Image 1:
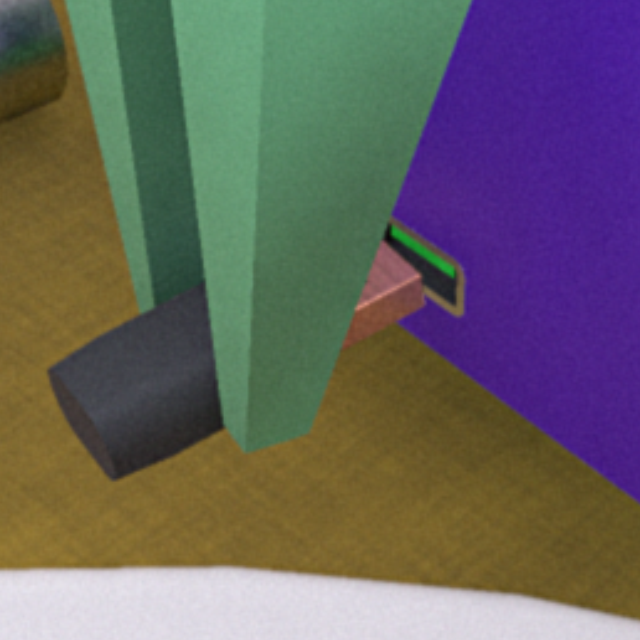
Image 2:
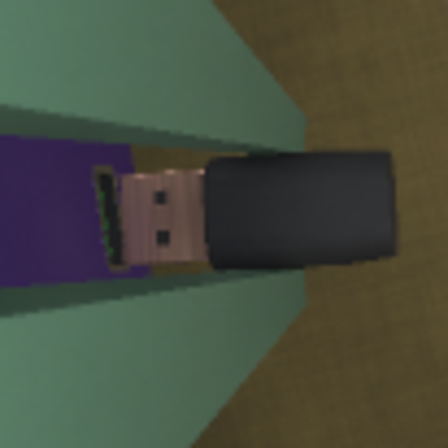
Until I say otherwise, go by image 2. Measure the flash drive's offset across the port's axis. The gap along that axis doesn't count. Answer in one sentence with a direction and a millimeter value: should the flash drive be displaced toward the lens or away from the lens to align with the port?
It should be displaced 1.0 mm away from the lens.
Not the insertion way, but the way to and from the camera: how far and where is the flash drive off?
1.0 mm too close to the camera
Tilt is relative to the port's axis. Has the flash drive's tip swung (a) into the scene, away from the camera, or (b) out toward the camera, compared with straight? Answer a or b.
b
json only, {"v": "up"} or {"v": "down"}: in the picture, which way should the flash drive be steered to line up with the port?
{"v": "up"}
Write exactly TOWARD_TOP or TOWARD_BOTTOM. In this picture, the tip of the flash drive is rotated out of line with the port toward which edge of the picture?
TOWARD_TOP
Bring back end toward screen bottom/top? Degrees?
Toward screen top, 8°
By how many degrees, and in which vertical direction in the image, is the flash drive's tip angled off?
8° up
